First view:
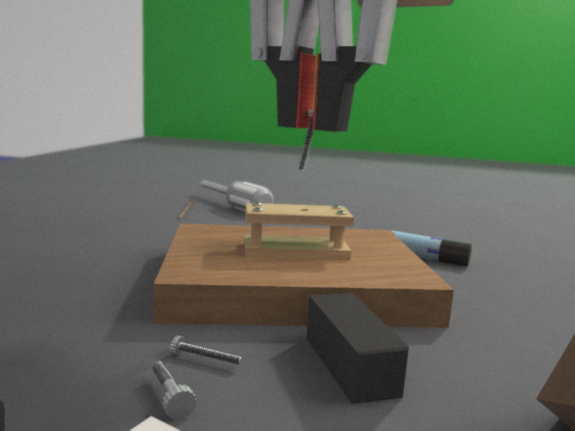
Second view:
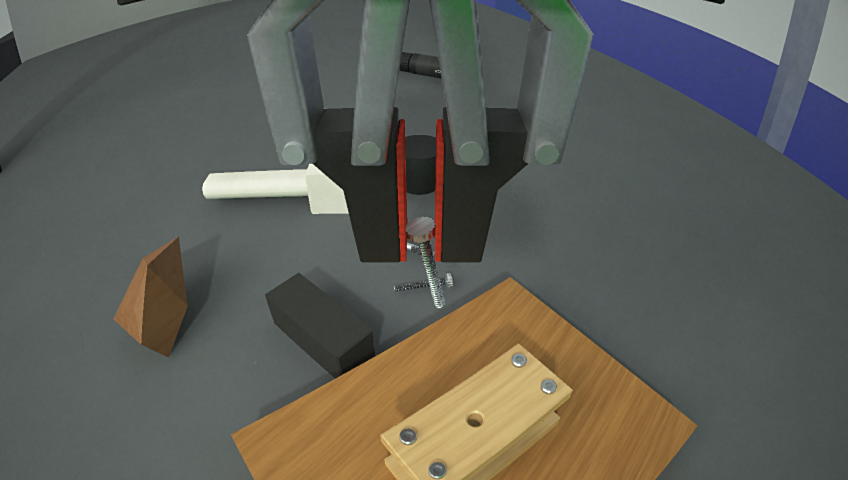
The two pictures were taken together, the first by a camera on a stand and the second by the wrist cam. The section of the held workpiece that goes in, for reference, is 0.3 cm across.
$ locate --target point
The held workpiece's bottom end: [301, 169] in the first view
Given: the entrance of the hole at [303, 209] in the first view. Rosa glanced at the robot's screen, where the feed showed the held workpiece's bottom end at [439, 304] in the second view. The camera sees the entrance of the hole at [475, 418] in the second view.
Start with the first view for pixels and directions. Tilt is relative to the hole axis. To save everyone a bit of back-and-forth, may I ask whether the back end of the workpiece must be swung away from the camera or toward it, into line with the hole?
Away
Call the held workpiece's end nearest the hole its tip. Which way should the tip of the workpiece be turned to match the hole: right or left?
Right
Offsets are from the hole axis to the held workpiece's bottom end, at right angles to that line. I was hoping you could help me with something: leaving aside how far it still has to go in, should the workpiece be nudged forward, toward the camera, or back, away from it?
back
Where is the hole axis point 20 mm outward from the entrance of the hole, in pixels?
[306, 170]
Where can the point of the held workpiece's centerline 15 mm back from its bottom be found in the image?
[308, 137]
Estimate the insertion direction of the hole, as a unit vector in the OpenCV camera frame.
[-0.06, 0.97, 0.22]
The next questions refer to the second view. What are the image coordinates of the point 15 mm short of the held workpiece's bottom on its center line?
[429, 263]
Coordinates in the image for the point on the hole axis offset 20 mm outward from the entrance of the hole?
[482, 379]
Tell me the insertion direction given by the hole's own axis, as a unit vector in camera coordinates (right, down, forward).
[0.00, 0.77, 0.63]
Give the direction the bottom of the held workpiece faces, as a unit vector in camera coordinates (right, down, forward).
[0.19, 0.76, 0.62]
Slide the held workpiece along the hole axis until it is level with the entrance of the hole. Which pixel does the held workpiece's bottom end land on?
[438, 356]
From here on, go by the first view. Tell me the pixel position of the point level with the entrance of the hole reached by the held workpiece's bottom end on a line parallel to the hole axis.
[298, 220]
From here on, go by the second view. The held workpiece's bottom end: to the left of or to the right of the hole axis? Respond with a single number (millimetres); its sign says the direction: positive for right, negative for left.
-12.6
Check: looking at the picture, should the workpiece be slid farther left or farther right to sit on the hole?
Farther right
